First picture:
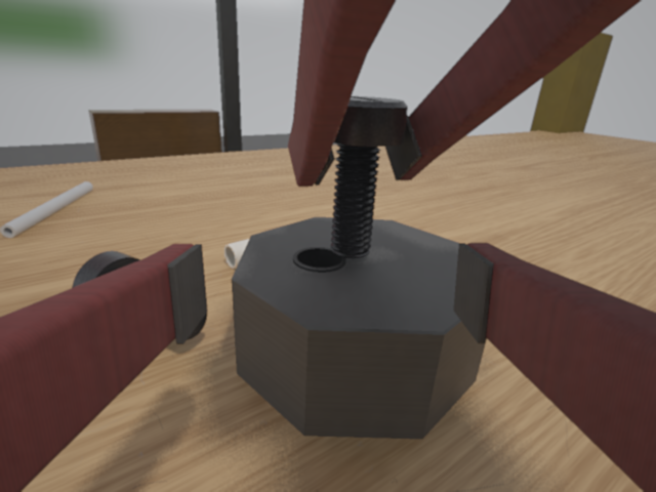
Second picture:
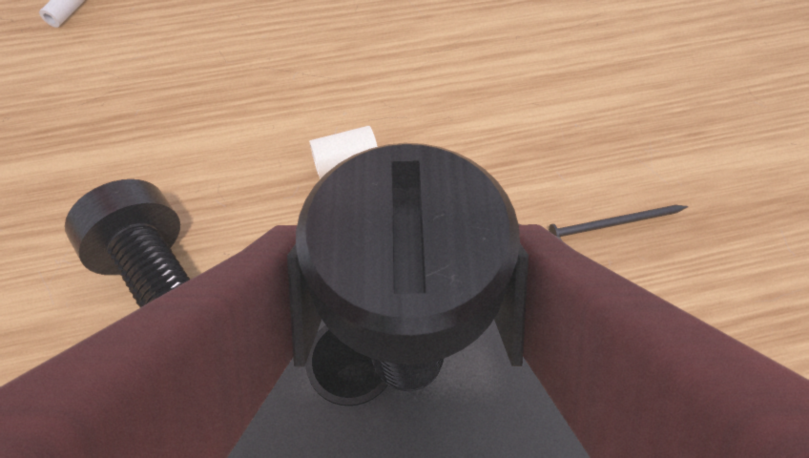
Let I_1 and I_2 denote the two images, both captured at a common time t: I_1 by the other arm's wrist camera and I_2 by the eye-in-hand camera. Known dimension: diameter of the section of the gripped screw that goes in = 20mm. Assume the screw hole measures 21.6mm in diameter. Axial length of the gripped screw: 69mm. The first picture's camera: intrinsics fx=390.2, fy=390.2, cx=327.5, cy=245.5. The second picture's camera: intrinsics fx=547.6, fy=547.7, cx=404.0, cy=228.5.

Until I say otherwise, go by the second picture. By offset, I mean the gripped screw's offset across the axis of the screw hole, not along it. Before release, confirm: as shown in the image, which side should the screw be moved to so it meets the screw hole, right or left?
Left
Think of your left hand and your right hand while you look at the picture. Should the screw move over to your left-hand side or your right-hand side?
It should move over to the left-hand side.
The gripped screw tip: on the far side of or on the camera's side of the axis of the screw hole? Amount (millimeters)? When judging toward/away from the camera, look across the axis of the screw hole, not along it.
Camera's side, 2.6 mm
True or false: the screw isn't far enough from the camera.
True
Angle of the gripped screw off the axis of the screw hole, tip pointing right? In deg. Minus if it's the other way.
0
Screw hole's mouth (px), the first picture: x=319, y=257
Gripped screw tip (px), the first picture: x=350, y=250
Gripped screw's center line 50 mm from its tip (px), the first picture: x=358, y=145
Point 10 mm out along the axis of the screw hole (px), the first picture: x=320, y=238
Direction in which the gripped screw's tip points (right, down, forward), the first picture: [-0.05, 0.91, 0.40]
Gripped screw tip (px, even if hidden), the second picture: x=408, y=356
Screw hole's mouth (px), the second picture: x=350, y=358
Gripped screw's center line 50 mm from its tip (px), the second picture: x=407, y=274
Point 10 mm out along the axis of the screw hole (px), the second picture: x=347, y=346
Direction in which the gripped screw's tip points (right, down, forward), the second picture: [0.01, 0.52, 0.85]
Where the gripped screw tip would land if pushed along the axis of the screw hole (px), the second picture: x=408, y=358
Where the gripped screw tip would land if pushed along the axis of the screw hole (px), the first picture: x=349, y=253
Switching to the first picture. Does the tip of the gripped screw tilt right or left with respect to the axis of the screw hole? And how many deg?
0°
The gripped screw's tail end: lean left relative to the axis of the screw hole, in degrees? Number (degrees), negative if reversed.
0
